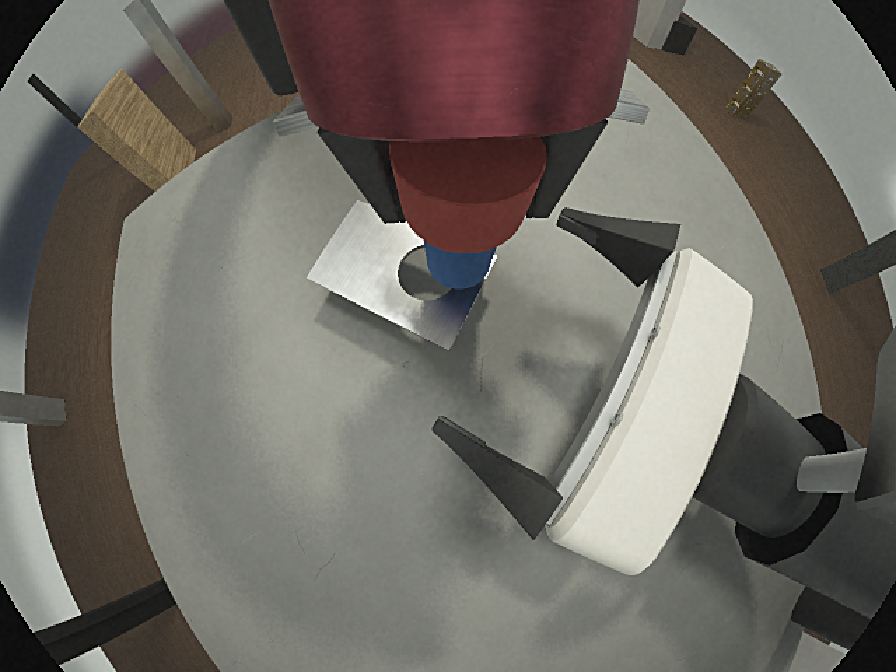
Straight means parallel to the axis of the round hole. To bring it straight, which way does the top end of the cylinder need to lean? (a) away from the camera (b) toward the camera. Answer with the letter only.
a
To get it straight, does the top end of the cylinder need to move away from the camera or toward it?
Away
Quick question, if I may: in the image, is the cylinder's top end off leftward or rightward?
It is off 2° rightward.
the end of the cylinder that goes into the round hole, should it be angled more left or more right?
right
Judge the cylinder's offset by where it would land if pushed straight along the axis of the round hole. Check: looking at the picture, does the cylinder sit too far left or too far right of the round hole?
Too far right
